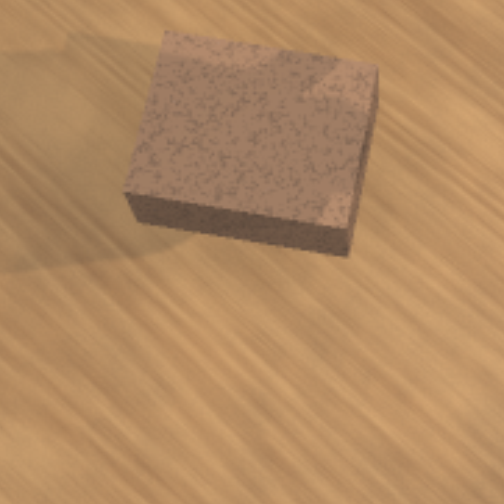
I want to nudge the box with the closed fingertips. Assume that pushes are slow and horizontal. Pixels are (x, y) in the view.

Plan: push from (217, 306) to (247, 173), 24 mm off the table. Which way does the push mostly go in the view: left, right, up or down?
up

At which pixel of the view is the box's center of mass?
(257, 144)

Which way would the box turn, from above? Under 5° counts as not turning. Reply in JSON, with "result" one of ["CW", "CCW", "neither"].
{"result": "neither"}
